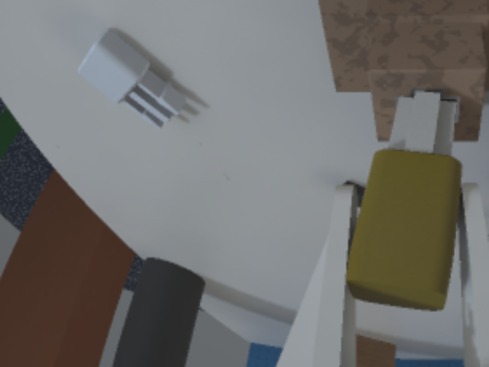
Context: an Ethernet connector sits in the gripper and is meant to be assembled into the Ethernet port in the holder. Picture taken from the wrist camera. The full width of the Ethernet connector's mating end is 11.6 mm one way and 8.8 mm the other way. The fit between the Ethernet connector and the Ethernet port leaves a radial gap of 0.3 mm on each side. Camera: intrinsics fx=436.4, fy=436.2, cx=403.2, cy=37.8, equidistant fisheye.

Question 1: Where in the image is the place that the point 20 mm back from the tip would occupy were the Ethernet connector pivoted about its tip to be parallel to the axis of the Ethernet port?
(427, 191)
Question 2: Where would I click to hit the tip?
(427, 109)
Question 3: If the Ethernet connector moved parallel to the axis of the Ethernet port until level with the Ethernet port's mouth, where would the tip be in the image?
(427, 100)
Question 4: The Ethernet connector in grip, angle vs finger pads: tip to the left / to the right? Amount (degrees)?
9° right
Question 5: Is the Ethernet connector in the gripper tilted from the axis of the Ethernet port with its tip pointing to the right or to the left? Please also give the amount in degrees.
7° right
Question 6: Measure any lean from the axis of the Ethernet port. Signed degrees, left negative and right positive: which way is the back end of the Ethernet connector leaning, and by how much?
-7°
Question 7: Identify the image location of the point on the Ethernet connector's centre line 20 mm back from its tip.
(414, 192)
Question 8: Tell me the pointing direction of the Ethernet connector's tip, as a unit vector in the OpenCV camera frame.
[0.16, -0.64, 0.76]
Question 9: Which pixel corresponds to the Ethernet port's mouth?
(427, 110)
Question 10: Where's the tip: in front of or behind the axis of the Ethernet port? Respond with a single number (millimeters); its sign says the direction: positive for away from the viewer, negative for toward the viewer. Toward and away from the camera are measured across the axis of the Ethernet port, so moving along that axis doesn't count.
-3.0
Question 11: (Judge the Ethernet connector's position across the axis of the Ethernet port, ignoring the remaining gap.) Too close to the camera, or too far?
Too close.
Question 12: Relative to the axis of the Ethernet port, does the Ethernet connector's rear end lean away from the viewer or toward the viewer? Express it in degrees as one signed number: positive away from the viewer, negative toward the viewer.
1
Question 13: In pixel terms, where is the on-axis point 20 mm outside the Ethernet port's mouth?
(427, 189)
